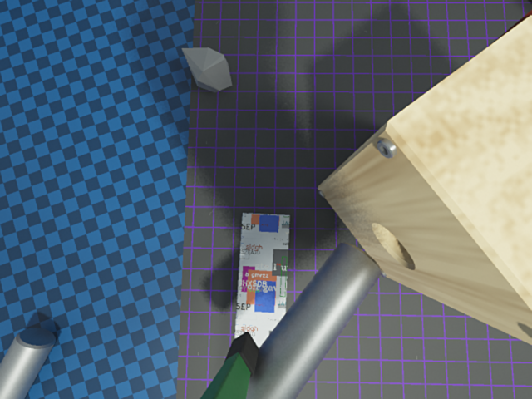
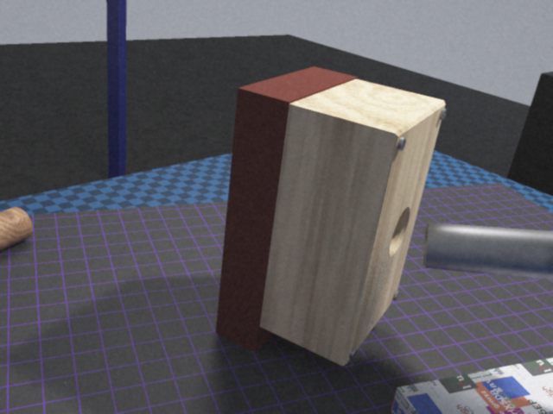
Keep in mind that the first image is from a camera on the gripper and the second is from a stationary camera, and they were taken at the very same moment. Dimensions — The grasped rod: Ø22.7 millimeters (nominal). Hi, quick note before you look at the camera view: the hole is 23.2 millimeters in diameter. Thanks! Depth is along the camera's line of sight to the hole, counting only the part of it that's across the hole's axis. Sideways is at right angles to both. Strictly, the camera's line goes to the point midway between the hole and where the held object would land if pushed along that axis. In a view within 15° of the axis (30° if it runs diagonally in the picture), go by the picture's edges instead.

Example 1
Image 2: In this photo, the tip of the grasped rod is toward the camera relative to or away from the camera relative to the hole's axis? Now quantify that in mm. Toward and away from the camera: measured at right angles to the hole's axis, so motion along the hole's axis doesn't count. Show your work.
Image 2: leading end at (425, 244), hole at (400, 231)
Image 1: leading end at (360, 256), hole at (392, 246)
Let g be the gap along the axis, d the offset away from image 2's camera, and s the offset downward in image 2
s ≈ 2.2 mm
In image 2 it looks 13.6 mm out along the axis: 0.98 g + 0.2 d = 13.6
In image 1 it looks -4.6 mm across the axis (down is positive): 0.73 d - 0.69 s = -4.6
Solving: g = 14.7 mm, d = -4.2 mm
So: Toward, 4.2 mm
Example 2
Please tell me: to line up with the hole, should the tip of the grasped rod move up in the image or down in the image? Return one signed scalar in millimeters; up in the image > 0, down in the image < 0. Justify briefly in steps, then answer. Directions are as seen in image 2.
Leading end at (425, 244), hole at (400, 231)
Gap along the axis ≈ 14.8 mm
Pushed straight in, it lands at (396, 234)
Its miss has a component of 4.2 px down in the image
Scale that way ≈ 1.96 px/mm
Offset = 4.2 / 1.96 = 2.1 mm
So: +2.1
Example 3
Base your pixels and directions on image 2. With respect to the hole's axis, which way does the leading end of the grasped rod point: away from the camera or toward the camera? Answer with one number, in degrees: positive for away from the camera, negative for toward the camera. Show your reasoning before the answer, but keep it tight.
If it were straight, the grasped rod would be seen about 81° from end-on
It's seen about 87° from end-on
Its tail end leans 87 - 81 = 6° away from the camera, so its leading end points toward the camera
So: -6
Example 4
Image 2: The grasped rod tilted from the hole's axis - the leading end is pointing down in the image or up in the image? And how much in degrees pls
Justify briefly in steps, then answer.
Leading end at (425, 244)
50 mm back along its center line: (535, 254)
If it were straight, that would be at (530, 282)
The difference has a component of 28.4 px up in the image
At about 2.16 px/mm, that's 28.4 / 2.16 = 13.1 mm
Its tail end leans asin(13.1 / 50) = 15° that way, so its leading end points down in the image
So: Down, 15°
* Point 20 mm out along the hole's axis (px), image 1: (358, 272)
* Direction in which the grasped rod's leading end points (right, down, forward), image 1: [0.65, -0.72, 0.26]
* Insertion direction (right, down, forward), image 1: [0.80, -0.59, 0.06]
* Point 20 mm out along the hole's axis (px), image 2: (437, 244)
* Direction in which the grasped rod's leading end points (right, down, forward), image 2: [-0.95, -0.07, 0.30]
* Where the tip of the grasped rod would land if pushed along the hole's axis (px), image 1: (385, 237)
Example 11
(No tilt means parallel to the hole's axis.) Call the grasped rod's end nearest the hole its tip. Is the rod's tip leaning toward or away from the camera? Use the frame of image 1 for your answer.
It's leaning away from the camera.
